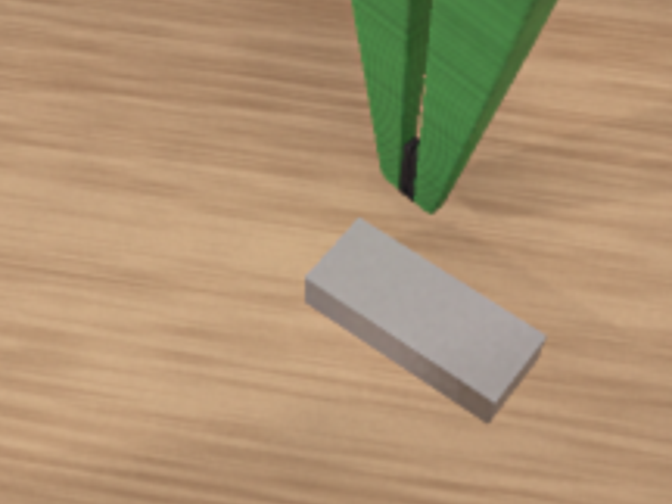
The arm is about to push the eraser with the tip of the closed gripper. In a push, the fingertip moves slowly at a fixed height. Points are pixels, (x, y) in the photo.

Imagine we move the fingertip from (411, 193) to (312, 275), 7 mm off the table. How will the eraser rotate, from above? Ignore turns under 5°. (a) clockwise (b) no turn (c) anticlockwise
c

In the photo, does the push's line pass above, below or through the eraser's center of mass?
Above it

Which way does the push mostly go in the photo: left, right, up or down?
left
